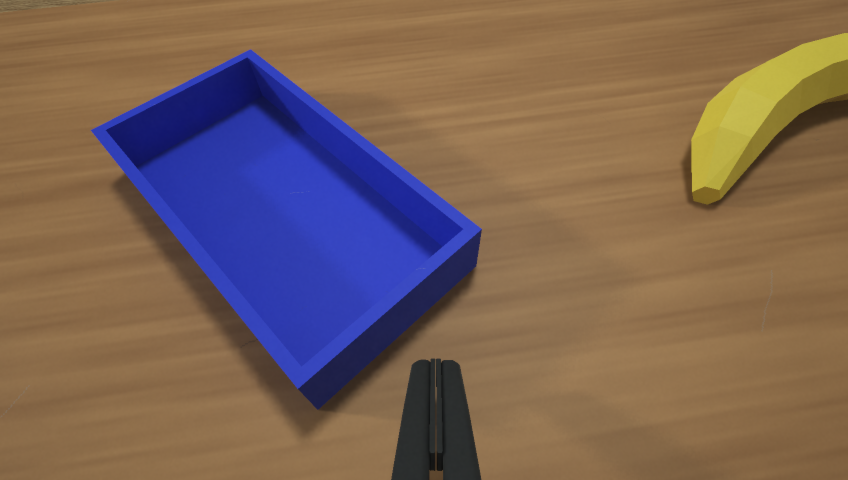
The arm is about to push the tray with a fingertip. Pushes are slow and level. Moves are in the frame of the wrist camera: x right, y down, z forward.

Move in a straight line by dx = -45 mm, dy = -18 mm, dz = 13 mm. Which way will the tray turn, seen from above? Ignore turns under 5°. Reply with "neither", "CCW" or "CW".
CW

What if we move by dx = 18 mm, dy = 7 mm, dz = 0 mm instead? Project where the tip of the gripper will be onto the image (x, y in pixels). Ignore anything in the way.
(500, 392)

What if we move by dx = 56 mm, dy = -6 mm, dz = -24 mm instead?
(694, 368)
